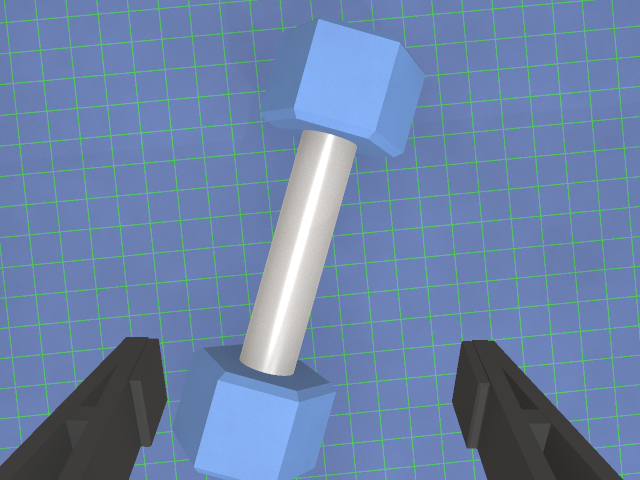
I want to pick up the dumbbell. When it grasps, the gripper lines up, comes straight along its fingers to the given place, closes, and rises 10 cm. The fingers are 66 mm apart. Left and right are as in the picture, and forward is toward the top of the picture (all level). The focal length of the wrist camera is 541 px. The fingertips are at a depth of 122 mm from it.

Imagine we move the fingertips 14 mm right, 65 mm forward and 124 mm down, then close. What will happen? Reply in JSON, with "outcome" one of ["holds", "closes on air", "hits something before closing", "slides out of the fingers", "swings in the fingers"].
{"outcome": "swings in the fingers"}
